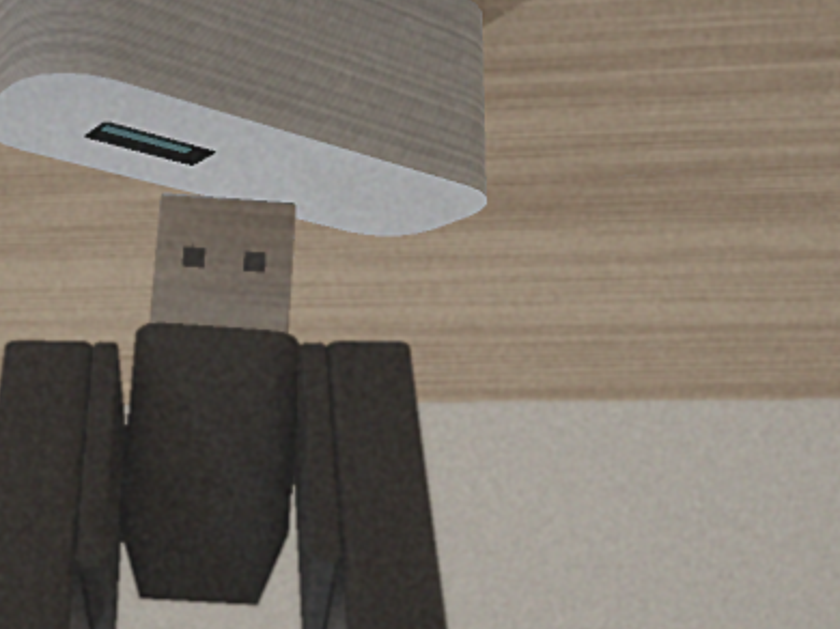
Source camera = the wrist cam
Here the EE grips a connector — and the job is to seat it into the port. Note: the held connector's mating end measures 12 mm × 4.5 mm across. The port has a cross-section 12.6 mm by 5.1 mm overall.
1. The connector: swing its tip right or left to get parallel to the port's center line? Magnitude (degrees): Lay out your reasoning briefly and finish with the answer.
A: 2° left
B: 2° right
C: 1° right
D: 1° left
Tip at x=228, y=204
30 mm back along its center line: x=203, y=544
If it were straight, that would be at x=217, y=545
The difference has a component of 14.4 px left
At about 11.95 px/mm, that's 14.4 / 11.95 = 1.2 mm
Its back end leans asin(1.2 / 30) = 2° that way, so its tip points right
Answer: A
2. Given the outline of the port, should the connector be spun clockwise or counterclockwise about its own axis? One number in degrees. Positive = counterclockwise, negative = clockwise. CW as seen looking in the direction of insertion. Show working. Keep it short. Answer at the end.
Across its tip, its midline runs from x=161, y=199 to x=295, y=210
Matched to the port, that would run from x=170, y=188 to x=283, y=219
So it's rolled about 31° counterclockwise
Answer: -31
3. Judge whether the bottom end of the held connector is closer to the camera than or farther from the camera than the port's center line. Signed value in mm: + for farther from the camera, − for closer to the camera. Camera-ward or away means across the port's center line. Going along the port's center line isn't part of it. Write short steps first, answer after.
Tip at x=228, y=204, port at x=151, y=144
Gap along the axis ≈ 9.3 mm
Pushed straight in, it lands at x=231, y=108
Its miss has a component of 40.5 px closer to the camera
Scale that way ≈ 4.18 px/mm
Offset = 40.5 / 4.18 = 9.7 mm
Answer: -9.7
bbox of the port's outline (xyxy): [81, 120, 218, 166]
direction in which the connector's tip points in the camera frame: [0.06, -0.98, 0.21]
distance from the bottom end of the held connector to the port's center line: 12.2 mm
